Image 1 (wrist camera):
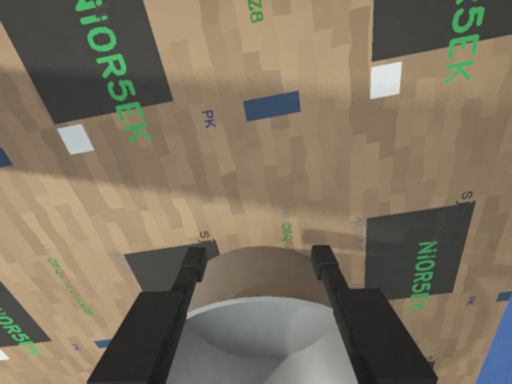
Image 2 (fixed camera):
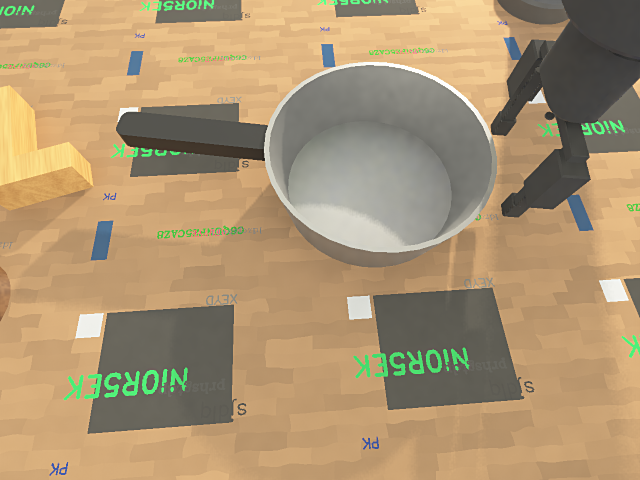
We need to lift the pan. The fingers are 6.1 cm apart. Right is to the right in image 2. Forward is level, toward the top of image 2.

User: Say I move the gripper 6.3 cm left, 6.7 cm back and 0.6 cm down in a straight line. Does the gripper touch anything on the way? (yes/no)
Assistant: yes
